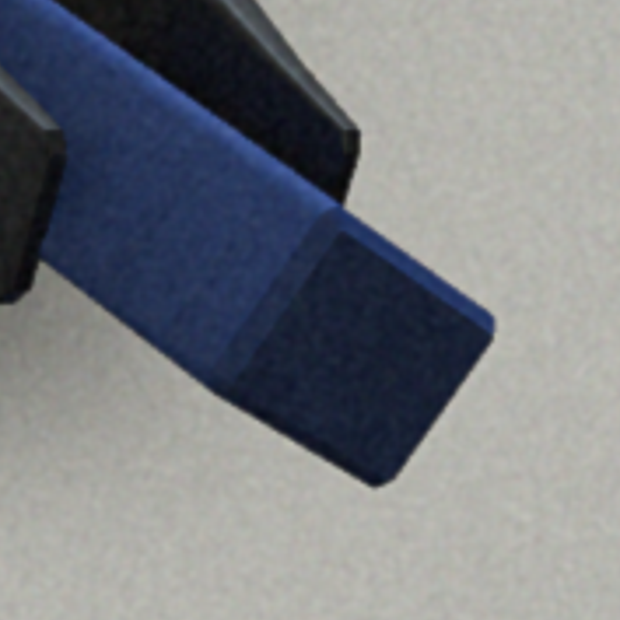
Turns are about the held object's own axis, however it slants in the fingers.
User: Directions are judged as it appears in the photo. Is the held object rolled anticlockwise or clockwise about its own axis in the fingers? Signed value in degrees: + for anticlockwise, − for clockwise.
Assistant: -26
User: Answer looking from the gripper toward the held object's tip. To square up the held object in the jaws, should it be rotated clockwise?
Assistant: Yes
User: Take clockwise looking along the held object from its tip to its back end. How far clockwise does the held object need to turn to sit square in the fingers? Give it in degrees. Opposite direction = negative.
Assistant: -26
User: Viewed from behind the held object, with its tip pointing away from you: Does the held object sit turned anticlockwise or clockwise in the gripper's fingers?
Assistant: Anticlockwise
